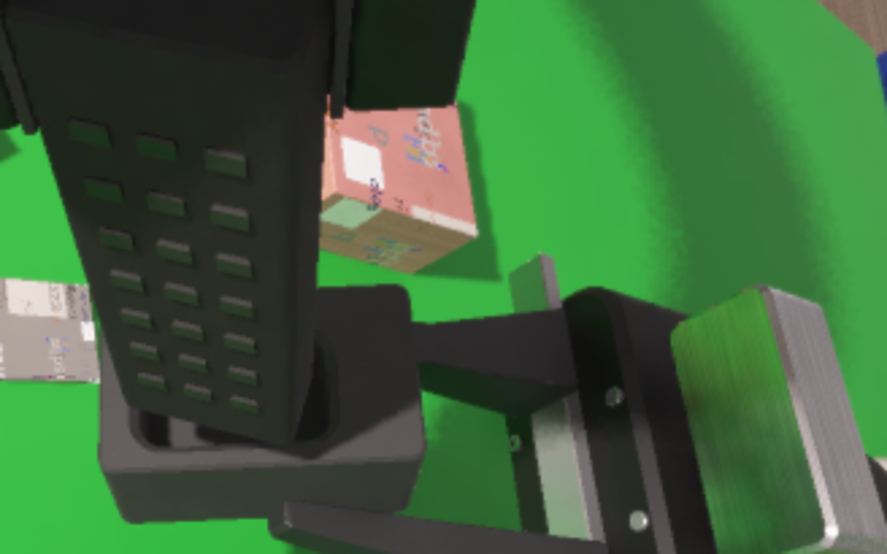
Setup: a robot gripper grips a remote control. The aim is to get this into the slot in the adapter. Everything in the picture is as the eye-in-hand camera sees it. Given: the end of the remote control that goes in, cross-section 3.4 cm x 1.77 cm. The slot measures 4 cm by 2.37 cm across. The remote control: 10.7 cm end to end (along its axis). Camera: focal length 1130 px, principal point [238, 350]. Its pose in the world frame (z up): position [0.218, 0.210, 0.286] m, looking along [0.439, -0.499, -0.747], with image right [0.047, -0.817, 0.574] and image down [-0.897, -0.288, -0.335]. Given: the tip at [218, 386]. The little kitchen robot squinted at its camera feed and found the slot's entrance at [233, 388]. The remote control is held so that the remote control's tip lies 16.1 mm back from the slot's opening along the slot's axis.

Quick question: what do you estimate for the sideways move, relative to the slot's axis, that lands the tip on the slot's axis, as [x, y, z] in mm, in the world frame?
[7.0, -1.6, 1.2]
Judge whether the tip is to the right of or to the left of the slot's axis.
Left
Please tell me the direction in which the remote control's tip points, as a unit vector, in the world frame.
[0.00, -0.60, -0.80]
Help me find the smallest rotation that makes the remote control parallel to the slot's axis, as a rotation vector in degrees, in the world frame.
[0, 0, 0]
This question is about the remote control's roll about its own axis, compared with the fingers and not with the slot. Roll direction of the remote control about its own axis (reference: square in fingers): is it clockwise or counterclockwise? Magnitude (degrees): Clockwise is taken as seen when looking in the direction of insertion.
18 degrees clockwise
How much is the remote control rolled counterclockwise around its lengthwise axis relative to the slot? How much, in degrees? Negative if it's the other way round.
-18
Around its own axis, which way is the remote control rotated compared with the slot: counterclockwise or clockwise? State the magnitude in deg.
18 degrees clockwise
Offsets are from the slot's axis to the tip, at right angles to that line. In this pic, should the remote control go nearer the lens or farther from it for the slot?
Farther
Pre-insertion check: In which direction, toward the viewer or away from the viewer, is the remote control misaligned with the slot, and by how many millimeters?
Toward the viewer, 6.7 mm
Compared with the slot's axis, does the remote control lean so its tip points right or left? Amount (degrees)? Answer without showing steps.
0 degrees
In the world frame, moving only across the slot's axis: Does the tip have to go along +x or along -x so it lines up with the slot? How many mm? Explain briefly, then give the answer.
Move right ≈ 3.0 mm, along [0.15, -0.79, 0.60]
Move to the far side ≈ 6.7 mm, along [0.99, 0.12, -0.09]
x: 3.0 × 0.15 + 6.7 × 0.99 = 7.1 mm
Answer: 7.1 mm +x
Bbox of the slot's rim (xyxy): [137, 334, 331, 443]
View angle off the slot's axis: 24 degrees
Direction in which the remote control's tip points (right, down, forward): [0.04, 0.44, 0.90]
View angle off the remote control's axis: 24 degrees
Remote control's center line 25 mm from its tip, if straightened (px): [210, 327]
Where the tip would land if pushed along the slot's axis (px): [222, 418]
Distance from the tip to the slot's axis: 7.3 mm
